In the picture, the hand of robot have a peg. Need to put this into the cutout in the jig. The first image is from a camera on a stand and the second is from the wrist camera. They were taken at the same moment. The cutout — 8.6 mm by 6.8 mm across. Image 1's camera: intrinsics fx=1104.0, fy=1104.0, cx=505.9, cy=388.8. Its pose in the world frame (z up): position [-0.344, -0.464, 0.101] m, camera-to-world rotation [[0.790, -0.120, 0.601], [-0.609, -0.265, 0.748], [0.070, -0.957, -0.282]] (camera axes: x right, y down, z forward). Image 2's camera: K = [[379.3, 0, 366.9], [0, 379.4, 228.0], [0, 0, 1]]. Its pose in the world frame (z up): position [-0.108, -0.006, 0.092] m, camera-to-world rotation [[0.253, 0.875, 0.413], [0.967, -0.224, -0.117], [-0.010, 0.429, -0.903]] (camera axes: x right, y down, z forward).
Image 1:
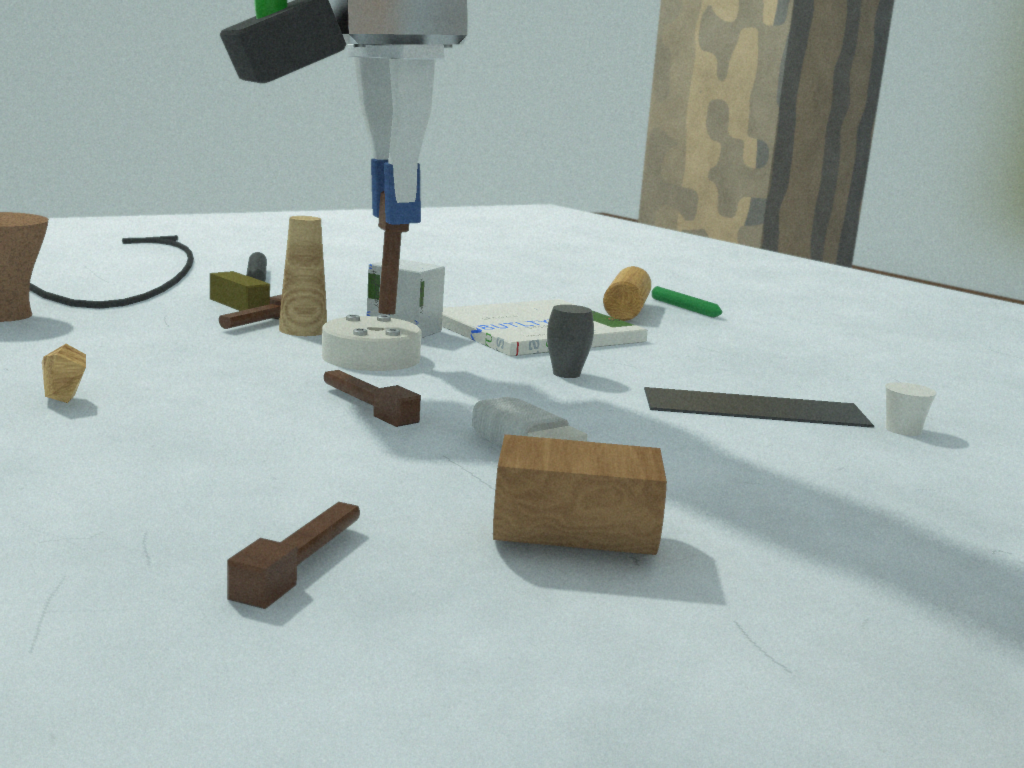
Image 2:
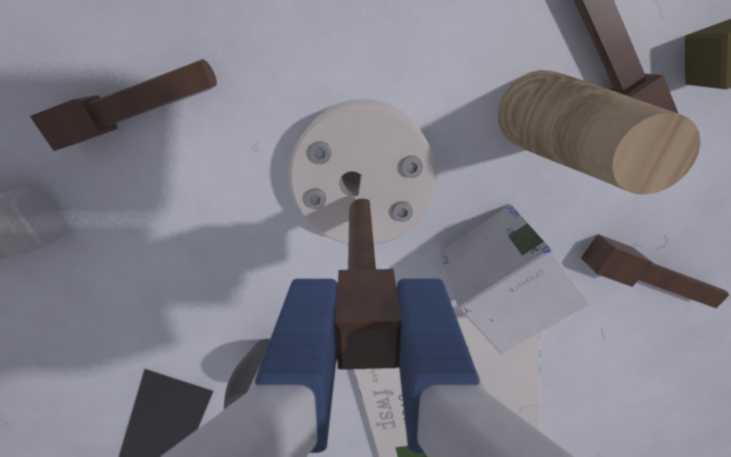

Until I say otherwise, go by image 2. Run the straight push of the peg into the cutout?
No. Swing the peg's tail end 3 degrees to the left and 3 degrees nearer to the camera, pivoting on its tip. Turn it 9 degrees clockwise, as seen from its tail end. Shift the peg 4 mm to the left and 6 mm nearer to the camera. Then slide it straight in.
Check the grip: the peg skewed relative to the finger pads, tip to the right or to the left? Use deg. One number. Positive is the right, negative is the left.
-2
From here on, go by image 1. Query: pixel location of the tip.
[386, 312]
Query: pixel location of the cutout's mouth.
[375, 328]
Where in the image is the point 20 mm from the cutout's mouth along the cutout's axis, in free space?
[377, 287]
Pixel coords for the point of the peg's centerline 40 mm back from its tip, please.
[393, 230]
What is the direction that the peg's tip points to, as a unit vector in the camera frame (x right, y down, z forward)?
[-0.10, 0.97, 0.22]
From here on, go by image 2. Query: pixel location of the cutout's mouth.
[352, 184]
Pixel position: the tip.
[362, 210]
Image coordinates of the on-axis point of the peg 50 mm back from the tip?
[367, 320]
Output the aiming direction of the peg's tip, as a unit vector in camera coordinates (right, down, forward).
[-0.03, -0.47, 0.88]
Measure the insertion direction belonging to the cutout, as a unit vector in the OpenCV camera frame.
[0.01, -0.43, 0.90]
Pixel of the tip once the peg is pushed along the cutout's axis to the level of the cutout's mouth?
[362, 202]
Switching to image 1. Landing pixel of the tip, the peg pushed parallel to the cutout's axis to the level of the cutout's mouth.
[386, 326]
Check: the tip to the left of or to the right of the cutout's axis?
Right
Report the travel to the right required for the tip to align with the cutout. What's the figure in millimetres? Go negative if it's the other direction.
-5
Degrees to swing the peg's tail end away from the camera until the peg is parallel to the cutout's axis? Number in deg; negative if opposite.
-3
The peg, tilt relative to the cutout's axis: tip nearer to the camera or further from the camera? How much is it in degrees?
Nearer, 3 degrees
